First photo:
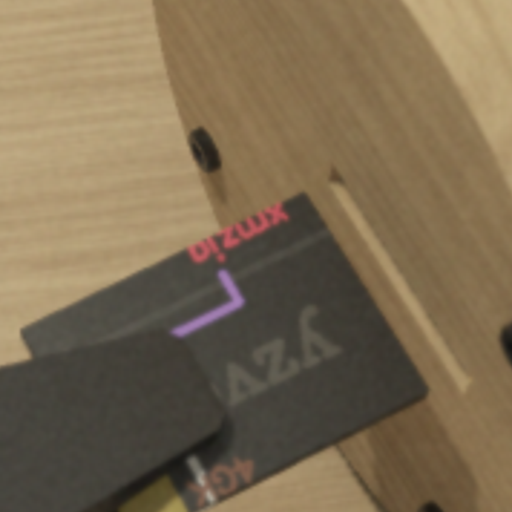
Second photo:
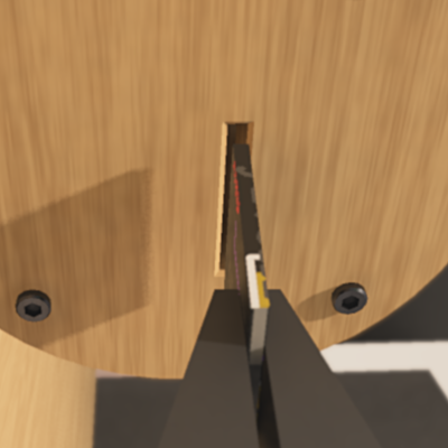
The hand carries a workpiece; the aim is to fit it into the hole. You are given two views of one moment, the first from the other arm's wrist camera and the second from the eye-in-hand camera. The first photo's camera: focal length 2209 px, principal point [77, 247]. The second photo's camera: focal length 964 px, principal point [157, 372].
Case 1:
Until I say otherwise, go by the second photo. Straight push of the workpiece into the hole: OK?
Yes. It's lined up and straight, so slide it straight in.
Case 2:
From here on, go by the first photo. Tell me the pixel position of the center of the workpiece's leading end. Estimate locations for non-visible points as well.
[365, 292]
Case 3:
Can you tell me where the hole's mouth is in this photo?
[397, 277]
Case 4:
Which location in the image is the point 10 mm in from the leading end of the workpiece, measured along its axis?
[276, 336]
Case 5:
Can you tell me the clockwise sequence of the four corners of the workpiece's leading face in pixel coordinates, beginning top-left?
[305, 190], [431, 389], [428, 397], [303, 199]
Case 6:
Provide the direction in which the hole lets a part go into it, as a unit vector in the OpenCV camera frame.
[0.89, -0.41, 0.21]
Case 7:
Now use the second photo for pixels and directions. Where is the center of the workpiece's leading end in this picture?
[235, 219]
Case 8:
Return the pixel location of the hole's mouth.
[233, 204]
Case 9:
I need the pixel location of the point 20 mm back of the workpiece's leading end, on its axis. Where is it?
[244, 316]
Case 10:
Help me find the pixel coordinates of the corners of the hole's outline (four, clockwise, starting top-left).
[227, 126], [248, 125], [237, 272], [219, 273]
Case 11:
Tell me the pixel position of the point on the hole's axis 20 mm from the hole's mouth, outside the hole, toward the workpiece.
[247, 297]
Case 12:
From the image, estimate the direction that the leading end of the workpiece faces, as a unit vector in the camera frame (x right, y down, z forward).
[0.00, -0.71, 0.71]
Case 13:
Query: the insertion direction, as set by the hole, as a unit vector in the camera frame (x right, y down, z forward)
[-0.04, -0.71, 0.71]
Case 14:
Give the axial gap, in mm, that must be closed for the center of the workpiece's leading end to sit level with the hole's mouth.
3.6 mm
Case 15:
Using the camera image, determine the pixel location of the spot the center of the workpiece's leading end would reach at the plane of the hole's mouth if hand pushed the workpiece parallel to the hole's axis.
[233, 204]
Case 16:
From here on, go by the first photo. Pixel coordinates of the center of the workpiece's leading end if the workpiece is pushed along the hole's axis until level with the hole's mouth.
[397, 277]
